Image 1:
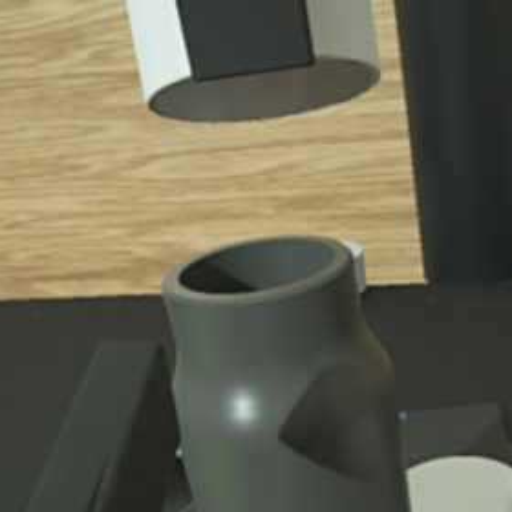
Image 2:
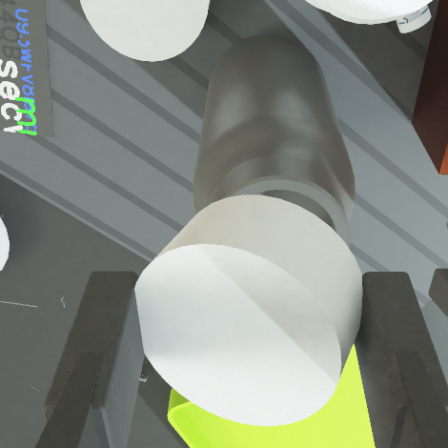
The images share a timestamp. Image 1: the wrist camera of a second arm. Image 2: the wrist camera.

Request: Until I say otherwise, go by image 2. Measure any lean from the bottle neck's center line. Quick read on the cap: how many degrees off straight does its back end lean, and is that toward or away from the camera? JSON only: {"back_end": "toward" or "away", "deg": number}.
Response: {"back_end": "toward", "deg": 2}
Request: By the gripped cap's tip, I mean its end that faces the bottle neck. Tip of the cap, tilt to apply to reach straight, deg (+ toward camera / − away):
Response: 2°
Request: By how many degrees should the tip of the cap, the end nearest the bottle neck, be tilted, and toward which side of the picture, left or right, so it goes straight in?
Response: 21° to the left
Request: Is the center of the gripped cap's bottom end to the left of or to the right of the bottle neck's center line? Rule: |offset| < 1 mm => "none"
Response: left
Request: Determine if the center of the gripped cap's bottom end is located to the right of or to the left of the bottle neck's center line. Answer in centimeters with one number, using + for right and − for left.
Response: -0.29
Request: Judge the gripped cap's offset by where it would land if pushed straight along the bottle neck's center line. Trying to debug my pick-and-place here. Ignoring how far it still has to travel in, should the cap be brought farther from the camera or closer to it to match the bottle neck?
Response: Farther
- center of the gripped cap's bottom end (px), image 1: (266, 93)
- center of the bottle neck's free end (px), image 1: (257, 264)
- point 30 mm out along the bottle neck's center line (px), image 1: (225, 108)
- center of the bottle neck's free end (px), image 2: (277, 245)
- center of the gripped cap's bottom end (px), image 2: (267, 287)
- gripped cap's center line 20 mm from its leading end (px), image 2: (233, 341)
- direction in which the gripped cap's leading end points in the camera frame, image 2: [0.33, -0.60, 0.73]
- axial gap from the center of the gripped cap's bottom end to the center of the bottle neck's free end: 3.11 cm
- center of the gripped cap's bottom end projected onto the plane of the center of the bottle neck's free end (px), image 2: (265, 218)
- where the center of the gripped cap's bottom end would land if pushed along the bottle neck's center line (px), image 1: (295, 253)
